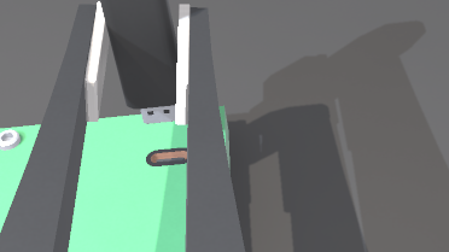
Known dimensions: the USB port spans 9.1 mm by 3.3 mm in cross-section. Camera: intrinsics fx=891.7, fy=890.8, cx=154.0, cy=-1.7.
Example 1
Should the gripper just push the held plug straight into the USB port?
Yes. It's lined up and straight, so push it straight in.

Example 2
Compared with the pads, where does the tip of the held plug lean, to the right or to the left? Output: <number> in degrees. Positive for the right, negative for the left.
+10

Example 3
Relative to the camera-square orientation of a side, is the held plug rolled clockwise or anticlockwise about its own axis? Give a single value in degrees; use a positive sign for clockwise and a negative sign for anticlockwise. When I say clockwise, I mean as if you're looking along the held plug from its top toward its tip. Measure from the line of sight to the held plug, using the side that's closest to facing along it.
+10
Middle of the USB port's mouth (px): (169, 157)
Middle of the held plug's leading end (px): (161, 119)
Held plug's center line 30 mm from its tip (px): (137, 12)
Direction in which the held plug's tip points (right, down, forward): [0.17, 0.82, 0.54]
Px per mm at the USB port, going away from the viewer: 2.9
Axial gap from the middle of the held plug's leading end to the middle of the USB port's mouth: 12 mm
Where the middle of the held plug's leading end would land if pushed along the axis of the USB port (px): (169, 157)
